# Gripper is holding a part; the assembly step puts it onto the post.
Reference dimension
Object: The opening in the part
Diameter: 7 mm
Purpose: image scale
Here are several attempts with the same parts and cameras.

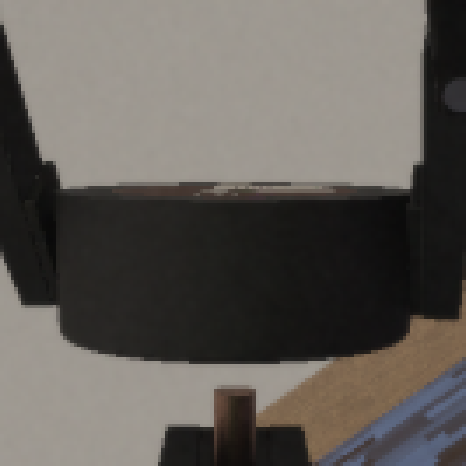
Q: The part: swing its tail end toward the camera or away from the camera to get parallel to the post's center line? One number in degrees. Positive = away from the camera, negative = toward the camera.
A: 0

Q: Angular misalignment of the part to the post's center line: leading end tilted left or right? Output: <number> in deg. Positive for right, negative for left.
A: 0
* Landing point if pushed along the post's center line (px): (234, 391)

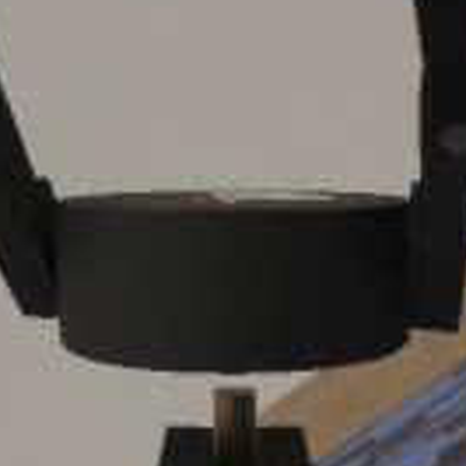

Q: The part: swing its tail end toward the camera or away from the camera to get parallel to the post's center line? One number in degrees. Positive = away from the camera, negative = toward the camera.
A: 0

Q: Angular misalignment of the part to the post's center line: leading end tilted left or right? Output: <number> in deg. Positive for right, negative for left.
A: 0
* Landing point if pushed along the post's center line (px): (234, 391)
